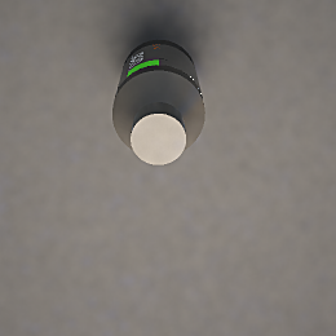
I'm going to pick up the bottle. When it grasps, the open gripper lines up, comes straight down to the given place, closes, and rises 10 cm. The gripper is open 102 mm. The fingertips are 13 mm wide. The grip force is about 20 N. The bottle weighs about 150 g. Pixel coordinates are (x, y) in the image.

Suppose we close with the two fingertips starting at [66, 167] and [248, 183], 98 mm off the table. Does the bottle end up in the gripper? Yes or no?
No
